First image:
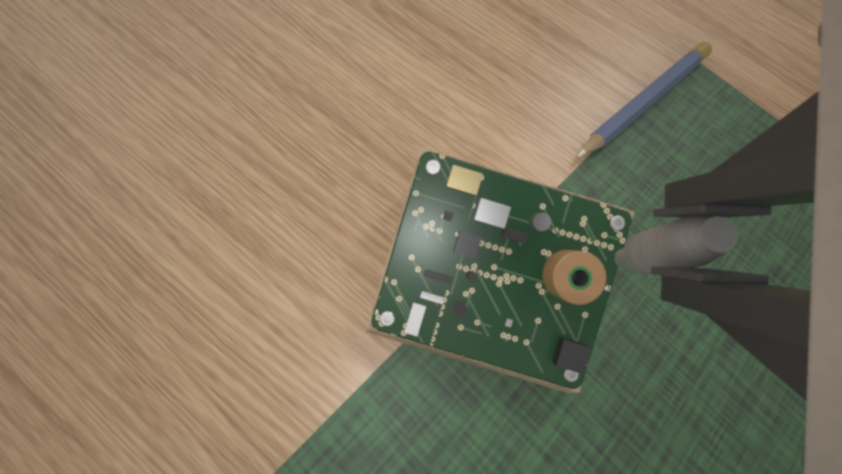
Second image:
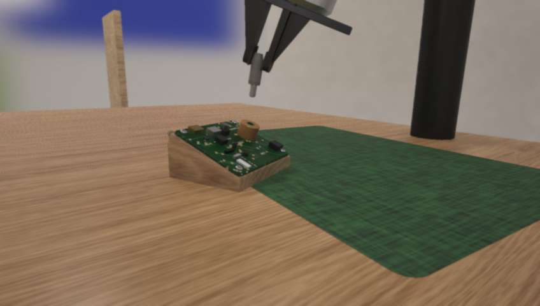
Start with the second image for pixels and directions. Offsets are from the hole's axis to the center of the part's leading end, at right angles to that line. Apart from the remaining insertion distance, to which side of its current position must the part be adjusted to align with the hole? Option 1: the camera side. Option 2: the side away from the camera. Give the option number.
1

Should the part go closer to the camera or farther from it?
Closer

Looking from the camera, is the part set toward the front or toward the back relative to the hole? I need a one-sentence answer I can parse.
It is set toward the back.

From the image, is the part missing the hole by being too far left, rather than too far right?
Yes

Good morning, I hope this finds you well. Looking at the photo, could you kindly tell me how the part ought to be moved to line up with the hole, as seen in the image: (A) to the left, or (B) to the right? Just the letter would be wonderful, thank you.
B

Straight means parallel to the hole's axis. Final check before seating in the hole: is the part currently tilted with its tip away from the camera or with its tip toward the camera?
It is tilted with its tip 2.4° toward the camera.

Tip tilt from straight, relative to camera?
2.4° toward the camera.

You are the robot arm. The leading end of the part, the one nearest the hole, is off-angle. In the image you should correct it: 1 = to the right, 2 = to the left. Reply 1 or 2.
2
